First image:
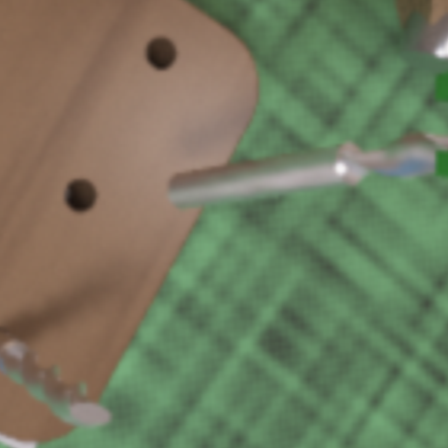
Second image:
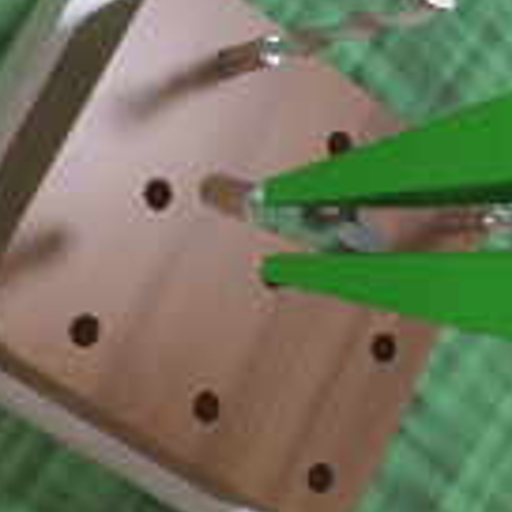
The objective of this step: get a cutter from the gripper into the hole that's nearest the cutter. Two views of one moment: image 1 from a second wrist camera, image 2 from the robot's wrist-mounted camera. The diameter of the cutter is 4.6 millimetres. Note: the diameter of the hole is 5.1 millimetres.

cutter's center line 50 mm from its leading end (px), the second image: [314, 222]
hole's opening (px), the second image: [158, 194]
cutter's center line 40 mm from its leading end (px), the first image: [437, 150]
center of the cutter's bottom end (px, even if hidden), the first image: [179, 191]
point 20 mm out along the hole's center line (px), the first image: [121, 199]
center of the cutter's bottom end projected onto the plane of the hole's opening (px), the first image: [116, 187]
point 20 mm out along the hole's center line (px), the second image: [225, 185]
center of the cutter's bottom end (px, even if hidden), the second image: [215, 190]
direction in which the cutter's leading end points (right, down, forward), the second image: [0.02, -0.12, 0.99]
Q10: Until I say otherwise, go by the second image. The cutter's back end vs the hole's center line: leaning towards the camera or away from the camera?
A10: towards
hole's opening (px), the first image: [80, 195]
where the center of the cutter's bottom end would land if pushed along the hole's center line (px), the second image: [126, 201]
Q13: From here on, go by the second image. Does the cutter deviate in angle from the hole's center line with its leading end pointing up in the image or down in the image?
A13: up
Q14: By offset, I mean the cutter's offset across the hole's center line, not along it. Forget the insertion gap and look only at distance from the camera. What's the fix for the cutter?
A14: Move it away from the camera.
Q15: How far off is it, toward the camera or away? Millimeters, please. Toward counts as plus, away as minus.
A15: +5.6 mm
